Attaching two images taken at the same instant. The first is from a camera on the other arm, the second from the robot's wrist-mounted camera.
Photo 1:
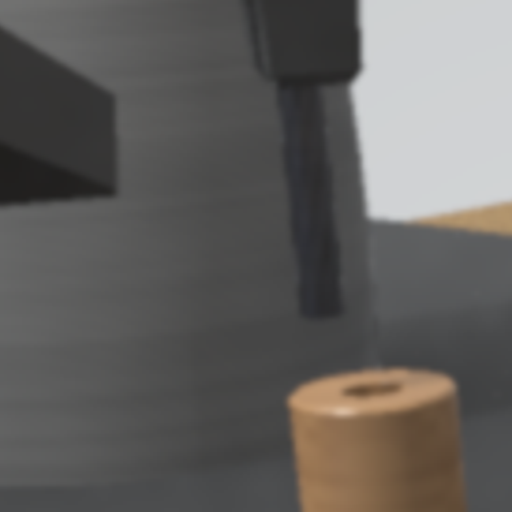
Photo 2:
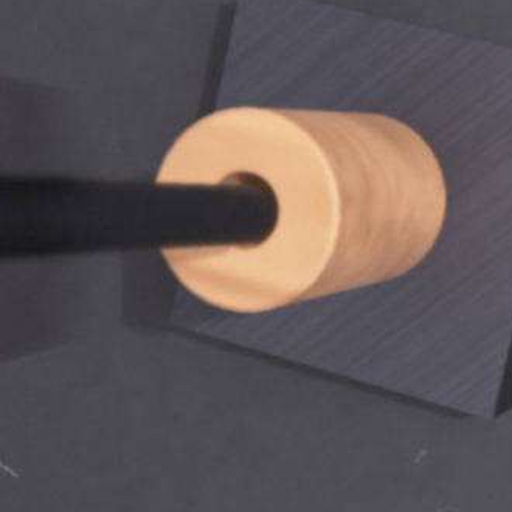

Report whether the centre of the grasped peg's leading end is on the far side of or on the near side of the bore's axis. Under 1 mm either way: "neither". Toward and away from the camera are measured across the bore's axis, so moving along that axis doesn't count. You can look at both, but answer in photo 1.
neither

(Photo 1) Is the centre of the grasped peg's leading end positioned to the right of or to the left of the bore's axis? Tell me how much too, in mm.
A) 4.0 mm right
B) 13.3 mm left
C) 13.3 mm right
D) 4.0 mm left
D

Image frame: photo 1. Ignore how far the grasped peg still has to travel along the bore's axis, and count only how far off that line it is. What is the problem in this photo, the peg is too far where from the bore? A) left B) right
A

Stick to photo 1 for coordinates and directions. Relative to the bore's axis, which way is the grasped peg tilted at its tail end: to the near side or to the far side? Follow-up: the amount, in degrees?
near side, 2 degrees

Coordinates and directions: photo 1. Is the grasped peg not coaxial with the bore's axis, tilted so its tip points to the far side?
yes

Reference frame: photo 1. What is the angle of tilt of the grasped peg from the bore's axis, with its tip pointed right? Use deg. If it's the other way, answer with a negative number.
0
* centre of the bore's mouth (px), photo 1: (373, 389)
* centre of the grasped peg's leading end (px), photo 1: (323, 313)
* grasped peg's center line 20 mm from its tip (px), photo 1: (301, 101)
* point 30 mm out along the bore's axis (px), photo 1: (340, 74)
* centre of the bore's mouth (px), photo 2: (241, 210)
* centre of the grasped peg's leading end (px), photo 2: (244, 214)
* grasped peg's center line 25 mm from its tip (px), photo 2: (49, 217)
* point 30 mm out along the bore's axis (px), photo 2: (18, 232)
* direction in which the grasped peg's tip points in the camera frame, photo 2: [0.25, 0.01, 0.97]
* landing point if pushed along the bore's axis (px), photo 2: (289, 209)
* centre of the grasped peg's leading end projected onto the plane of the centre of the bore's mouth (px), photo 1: (331, 394)
